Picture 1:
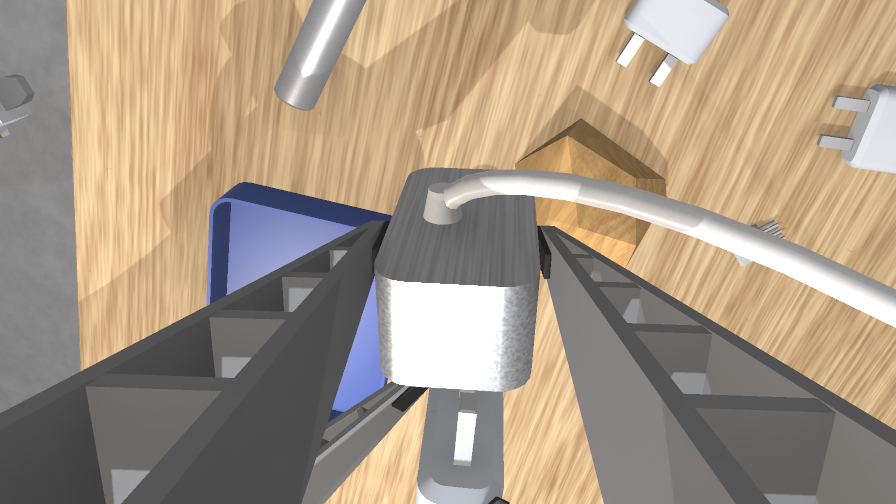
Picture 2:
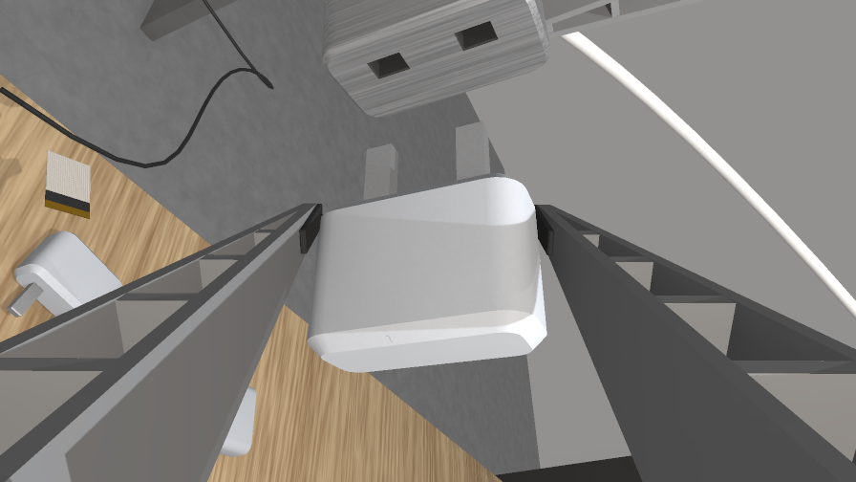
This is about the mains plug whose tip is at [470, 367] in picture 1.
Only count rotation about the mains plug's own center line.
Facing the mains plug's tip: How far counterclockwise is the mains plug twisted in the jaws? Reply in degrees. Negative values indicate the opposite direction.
-22
